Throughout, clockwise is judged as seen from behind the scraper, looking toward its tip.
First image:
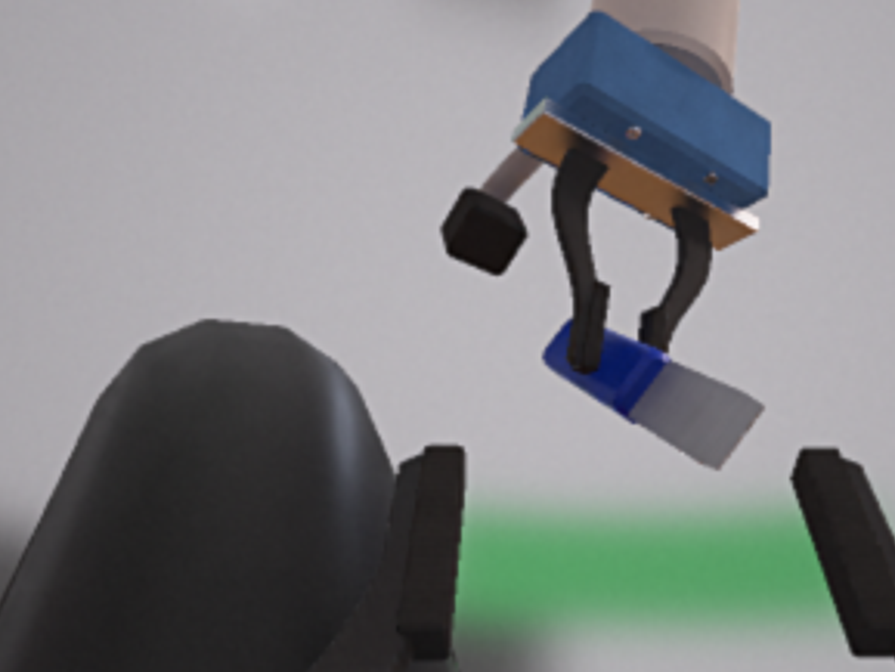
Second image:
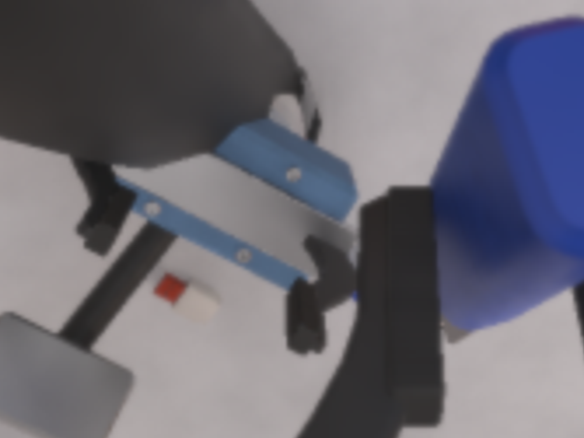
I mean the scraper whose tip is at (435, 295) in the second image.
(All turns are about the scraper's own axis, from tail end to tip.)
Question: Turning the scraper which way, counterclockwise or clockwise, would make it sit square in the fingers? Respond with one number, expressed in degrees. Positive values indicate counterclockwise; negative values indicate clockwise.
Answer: -15.7

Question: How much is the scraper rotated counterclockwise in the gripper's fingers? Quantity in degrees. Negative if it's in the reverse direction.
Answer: +15.7

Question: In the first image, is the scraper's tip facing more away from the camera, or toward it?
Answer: toward

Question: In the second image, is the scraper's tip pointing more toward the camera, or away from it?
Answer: away
